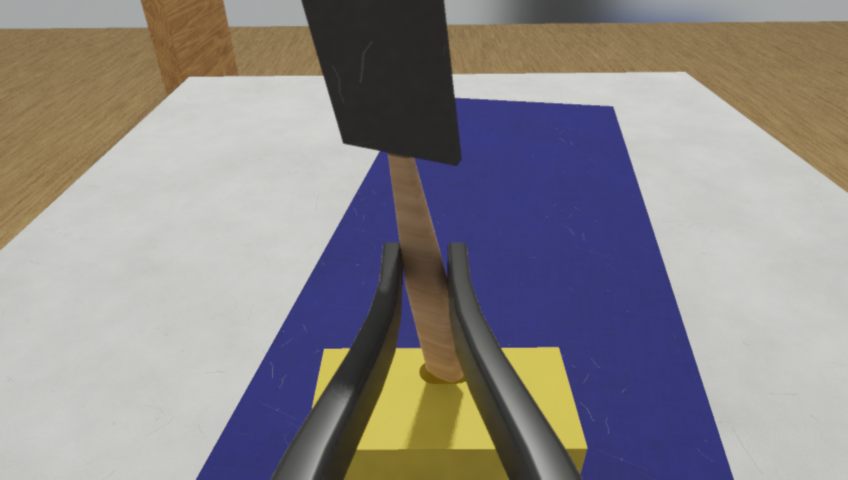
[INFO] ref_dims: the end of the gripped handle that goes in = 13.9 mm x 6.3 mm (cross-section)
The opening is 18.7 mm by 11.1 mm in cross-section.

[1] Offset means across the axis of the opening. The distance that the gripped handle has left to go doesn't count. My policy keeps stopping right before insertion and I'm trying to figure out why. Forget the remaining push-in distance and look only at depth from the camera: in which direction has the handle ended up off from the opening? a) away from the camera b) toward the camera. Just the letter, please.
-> b

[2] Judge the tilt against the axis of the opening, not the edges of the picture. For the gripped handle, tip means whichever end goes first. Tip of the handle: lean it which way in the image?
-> Left

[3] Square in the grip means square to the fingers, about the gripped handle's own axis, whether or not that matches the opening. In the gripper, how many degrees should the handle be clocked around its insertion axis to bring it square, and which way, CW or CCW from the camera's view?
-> 27° CCW

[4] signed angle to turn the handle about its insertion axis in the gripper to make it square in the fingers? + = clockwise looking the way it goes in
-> -27°

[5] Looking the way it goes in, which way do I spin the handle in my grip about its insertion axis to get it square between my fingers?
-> Counterclockwise

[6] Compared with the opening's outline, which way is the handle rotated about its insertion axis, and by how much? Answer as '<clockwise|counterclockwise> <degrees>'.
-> clockwise 28

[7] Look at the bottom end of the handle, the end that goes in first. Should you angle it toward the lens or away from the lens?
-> toward

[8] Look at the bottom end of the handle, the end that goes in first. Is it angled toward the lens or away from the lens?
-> away

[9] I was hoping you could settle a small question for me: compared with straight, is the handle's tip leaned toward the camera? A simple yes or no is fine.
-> No
